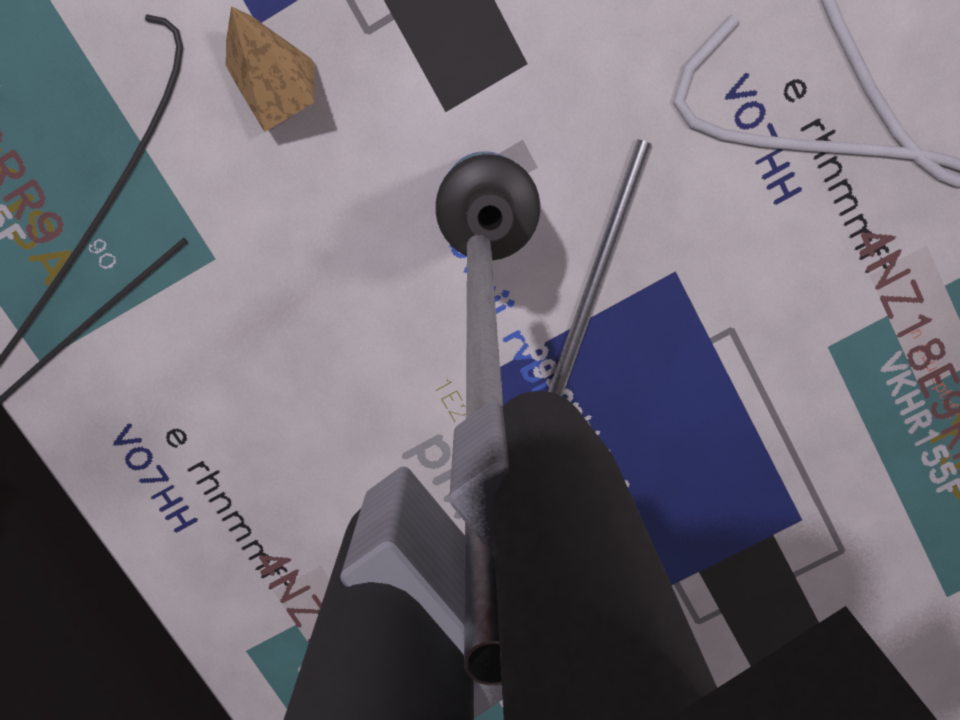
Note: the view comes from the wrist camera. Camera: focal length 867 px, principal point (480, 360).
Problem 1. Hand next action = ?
Swing the held part's rear end 11° toward the top of the picture, pivoting on its tip. Move the held part 0.0031 m to the right and 0.0063 m toward the top of the picture. Then push it straight in.
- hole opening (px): (490, 217)
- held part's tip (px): (478, 246)
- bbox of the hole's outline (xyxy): [477, 205, 502, 230]
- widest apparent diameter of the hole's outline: 25 px
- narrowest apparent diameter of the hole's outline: 25 px

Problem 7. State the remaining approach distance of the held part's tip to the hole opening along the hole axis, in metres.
Unclear when looking along the axis: roughly 0.0030 to 0.0280 m. A look from the side would help.
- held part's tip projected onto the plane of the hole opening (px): (478, 241)
